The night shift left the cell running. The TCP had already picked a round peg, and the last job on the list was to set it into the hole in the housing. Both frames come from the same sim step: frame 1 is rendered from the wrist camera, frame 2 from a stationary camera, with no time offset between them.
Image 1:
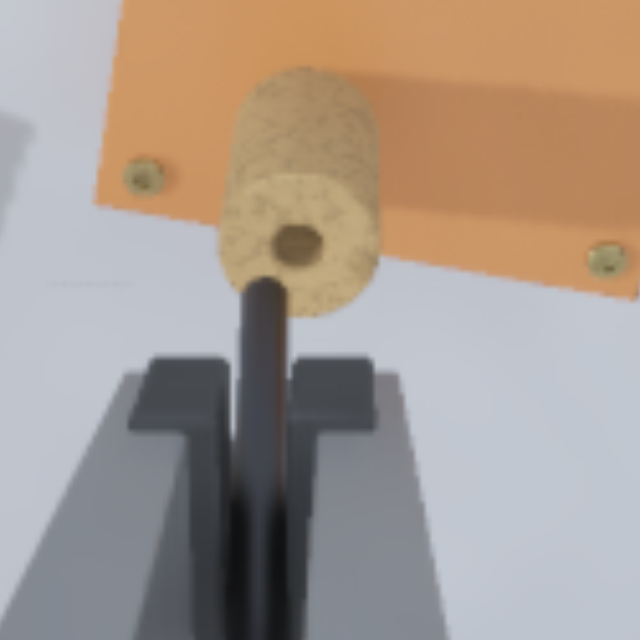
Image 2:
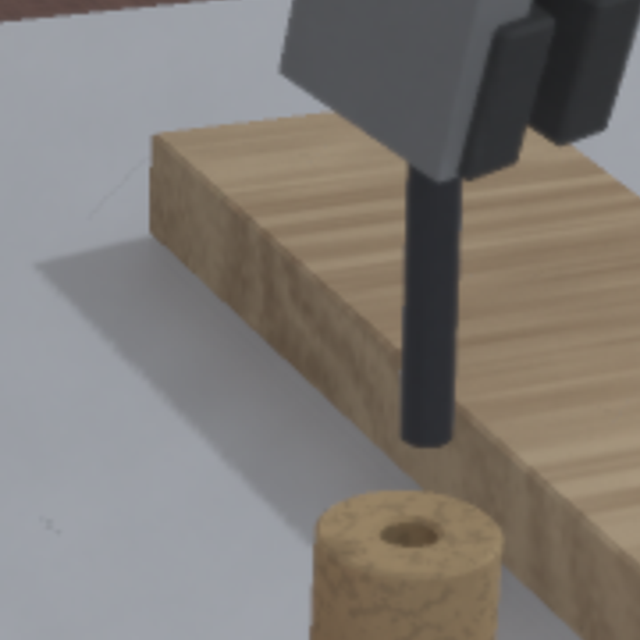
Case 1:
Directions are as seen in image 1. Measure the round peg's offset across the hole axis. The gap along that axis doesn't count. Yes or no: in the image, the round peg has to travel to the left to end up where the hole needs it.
No
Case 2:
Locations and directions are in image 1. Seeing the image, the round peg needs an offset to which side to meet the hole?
The right
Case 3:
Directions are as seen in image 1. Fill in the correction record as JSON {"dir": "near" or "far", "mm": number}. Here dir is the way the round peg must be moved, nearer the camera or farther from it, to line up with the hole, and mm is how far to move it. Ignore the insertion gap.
{"dir": "near", "mm": 1.5}
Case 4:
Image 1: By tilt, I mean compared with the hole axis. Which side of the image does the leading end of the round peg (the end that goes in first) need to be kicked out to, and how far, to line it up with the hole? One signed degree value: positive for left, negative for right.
-2°
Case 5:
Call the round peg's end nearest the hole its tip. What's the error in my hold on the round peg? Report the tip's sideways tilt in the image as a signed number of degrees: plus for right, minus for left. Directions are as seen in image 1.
-2°
